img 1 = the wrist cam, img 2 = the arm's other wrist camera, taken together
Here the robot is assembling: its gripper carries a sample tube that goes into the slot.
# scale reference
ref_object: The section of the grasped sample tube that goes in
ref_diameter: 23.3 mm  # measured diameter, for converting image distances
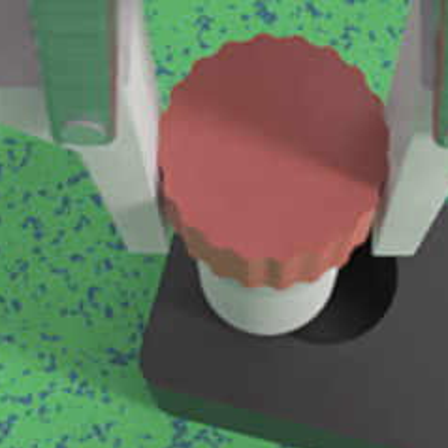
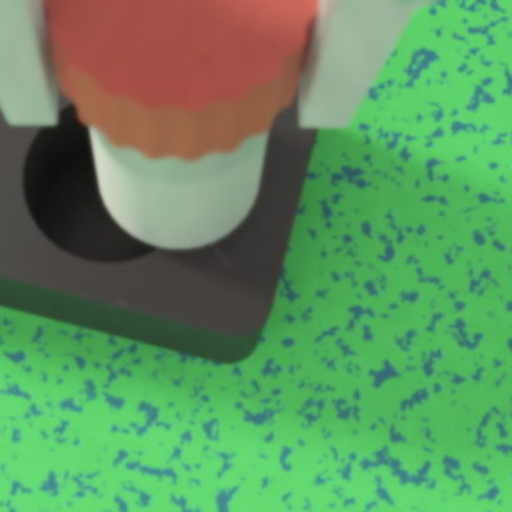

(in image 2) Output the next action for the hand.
Swing the sample tube's rear end 3° to the near side, pivoting on its lower end. Shift the sample tube 10.1 mm left. Then slide it straight in.
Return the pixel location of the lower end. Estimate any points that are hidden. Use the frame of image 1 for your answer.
[267, 269]
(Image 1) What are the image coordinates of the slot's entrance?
[324, 273]
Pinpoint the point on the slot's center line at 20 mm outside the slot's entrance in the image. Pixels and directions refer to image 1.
[332, 230]
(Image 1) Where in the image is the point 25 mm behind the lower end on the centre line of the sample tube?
[269, 222]
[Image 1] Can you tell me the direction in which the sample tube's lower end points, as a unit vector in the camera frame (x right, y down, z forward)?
[0.00, 0.11, 0.99]
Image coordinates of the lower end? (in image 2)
[179, 174]
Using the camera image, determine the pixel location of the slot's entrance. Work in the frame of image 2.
[109, 178]
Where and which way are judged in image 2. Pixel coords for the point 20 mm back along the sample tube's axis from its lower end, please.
[179, 116]
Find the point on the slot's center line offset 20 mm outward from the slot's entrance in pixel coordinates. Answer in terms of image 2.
[103, 129]
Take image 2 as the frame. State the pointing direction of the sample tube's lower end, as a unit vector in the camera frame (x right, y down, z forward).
[0.02, 0.23, 0.97]
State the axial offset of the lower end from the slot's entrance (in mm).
1.8
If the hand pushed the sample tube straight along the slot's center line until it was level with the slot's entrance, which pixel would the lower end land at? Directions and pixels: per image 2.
[178, 178]
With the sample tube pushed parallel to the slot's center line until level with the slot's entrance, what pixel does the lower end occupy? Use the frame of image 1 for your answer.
[267, 273]
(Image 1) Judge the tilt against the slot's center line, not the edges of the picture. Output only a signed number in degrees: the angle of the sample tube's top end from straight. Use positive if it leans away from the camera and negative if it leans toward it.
-3
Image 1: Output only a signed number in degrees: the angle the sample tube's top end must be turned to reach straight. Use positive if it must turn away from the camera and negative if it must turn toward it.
3
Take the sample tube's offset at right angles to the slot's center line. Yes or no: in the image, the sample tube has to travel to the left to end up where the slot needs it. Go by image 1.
No
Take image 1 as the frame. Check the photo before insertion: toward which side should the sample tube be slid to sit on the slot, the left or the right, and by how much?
The right, 10.1 mm
